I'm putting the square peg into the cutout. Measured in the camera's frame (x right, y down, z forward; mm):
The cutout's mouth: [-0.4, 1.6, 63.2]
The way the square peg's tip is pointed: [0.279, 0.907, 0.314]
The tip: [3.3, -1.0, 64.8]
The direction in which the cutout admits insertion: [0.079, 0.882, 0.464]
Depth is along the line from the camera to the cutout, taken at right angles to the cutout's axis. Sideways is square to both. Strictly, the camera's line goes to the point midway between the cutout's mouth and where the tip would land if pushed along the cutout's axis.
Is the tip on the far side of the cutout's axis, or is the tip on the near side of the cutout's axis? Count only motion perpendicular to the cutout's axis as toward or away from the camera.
Far side
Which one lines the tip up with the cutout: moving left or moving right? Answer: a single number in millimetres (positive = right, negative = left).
-3.8
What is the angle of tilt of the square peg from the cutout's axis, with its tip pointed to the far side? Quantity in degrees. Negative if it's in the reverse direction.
-9
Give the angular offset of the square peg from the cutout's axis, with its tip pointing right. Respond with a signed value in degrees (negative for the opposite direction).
12
